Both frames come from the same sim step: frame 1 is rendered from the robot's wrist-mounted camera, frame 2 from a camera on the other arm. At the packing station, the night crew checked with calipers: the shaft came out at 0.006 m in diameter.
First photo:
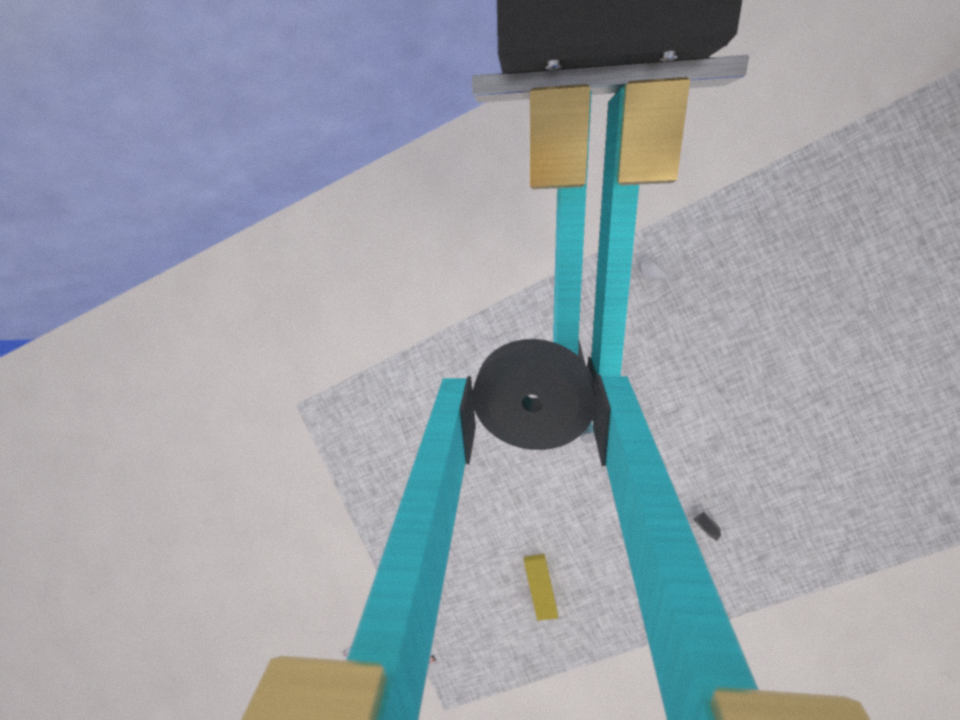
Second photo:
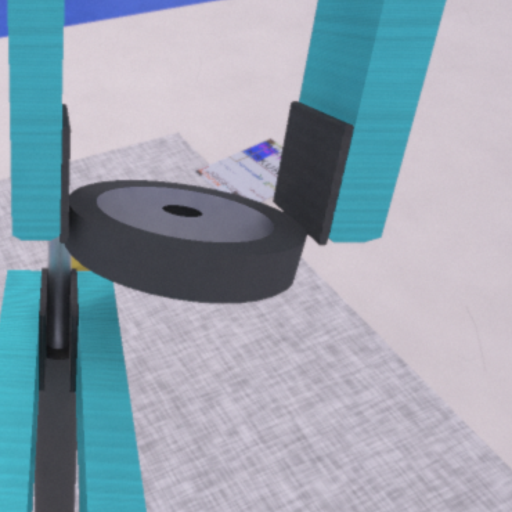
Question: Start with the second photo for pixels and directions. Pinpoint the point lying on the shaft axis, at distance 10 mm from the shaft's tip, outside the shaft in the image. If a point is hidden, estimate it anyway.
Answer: (60, 185)
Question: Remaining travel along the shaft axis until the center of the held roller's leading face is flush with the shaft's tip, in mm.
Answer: 4.1 mm
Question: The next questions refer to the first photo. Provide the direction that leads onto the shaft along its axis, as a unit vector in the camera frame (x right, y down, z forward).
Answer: [0.10, -0.47, 0.88]
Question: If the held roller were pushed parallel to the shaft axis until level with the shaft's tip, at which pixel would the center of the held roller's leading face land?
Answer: (533, 383)
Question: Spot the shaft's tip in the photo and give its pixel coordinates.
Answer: (588, 438)
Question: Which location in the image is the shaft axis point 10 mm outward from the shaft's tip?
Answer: (591, 454)
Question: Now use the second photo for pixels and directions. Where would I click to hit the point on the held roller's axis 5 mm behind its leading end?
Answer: (178, 231)
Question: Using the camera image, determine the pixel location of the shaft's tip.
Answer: (60, 224)
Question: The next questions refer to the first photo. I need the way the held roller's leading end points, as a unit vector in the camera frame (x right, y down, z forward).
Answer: [0.19, -0.51, 0.84]
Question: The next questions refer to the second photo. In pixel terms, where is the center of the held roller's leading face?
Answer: (173, 254)
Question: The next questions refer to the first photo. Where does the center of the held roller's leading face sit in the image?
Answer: (534, 389)
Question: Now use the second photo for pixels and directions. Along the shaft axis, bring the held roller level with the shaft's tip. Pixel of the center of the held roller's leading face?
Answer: (171, 272)
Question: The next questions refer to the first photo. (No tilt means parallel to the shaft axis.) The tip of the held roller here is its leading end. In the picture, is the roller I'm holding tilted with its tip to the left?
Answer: No
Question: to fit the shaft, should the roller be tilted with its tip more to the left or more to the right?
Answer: left
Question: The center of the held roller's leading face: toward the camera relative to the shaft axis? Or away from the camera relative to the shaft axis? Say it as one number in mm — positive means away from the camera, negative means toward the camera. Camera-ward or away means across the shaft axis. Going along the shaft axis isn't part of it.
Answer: -29.0
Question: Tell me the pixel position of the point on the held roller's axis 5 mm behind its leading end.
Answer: (533, 397)
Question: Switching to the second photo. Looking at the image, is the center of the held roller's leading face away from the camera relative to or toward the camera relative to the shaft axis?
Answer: toward
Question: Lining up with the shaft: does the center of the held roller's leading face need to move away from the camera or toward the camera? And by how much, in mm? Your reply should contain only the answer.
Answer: away, 23.7 mm
